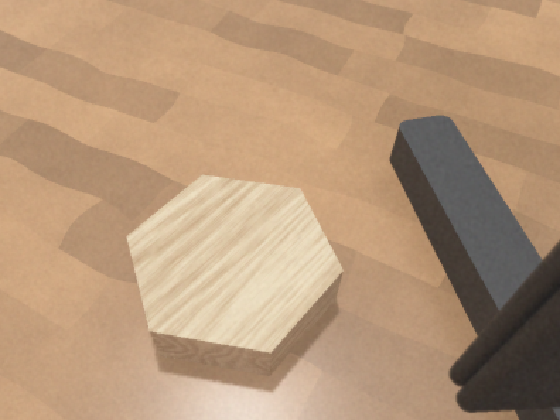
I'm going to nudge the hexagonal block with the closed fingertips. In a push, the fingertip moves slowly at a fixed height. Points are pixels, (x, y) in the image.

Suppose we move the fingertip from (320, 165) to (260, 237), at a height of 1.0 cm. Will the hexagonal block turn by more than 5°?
No.
